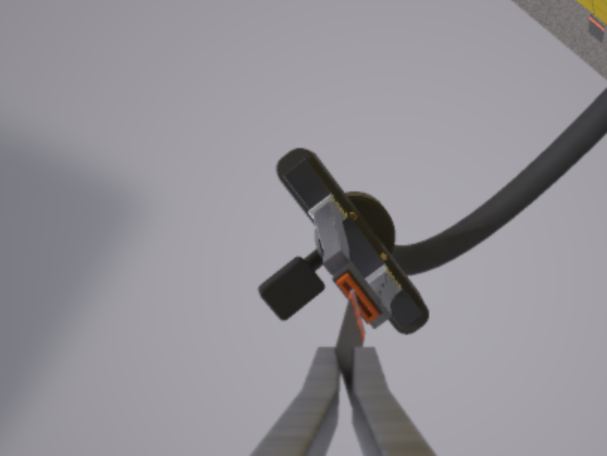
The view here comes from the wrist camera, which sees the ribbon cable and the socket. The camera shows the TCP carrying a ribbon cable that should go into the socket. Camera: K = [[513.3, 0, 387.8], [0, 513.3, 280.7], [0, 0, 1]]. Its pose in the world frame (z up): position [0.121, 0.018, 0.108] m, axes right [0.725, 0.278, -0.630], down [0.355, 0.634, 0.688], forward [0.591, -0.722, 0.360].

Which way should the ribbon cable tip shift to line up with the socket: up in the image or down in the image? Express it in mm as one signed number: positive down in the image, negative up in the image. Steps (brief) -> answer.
Tip at (358, 311), socket at (358, 299)
Gap along the axis ≈ 23.8 mm
Pushed straight in, it lands at (357, 294)
Its miss has a component of 5.1 px up in the image
Scale that way ≈ 2.37 px/mm
Offset = 5.1 / 2.37 = 2.2 mm
=> 2.2
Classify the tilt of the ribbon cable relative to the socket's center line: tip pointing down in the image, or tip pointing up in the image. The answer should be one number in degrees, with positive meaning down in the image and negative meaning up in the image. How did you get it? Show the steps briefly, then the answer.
Tip at (358, 311)
50 mm back along its center line: (345, 374)
If it were straight, that would be at (360, 363)
The difference has a component of 10.6 px down in the image
At about 3.48 px/mm, that's 10.6 / 3.48 = 3.0 mm
Its rear end leans asin(3.0 / 50) = 3° that way, so its tip points up in the image
=> -3
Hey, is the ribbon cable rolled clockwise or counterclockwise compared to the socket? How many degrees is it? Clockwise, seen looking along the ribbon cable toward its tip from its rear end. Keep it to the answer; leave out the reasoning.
Clockwise, 22°
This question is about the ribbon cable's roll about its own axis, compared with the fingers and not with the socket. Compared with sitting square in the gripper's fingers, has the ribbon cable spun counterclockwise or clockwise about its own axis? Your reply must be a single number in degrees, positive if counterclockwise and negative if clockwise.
15
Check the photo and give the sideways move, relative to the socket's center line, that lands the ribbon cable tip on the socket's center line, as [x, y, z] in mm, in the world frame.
[1.1, 1.0, 1.5]
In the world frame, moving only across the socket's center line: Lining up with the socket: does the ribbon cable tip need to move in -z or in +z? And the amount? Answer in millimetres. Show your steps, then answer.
Move right ≈ 0.1 mm, along [0.76, 0.22, -0.62]
Move down in the image ≈ 2.2 mm, along [0.48, 0.45, 0.75]
z: 0.1 × -0.62 + 2.2 × 0.75 = 1.6 mm
=> +z, 1.6 mm
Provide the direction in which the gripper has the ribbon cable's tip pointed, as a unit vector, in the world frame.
[0.48, -0.87, 0.14]
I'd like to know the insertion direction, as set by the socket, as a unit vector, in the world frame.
[0.44, -0.86, 0.24]
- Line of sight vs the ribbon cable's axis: 20°
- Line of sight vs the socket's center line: 15°
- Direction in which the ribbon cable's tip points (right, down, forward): [0.02, -0.28, 0.96]
